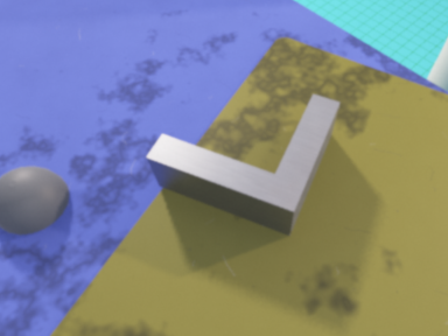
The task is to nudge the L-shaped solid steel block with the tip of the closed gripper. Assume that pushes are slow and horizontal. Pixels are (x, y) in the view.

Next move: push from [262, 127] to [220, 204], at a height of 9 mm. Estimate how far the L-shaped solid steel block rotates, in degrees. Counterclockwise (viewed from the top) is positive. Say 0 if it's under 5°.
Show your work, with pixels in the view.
In the view, it goes mostly down.
The center of mass is at [261, 170]. Projected to the push's height, it's at [261, 177].
The push's line passes left of the center of mass.
Pushing down, left of the center of mass, turns it counterclockwise.
Answer: 13
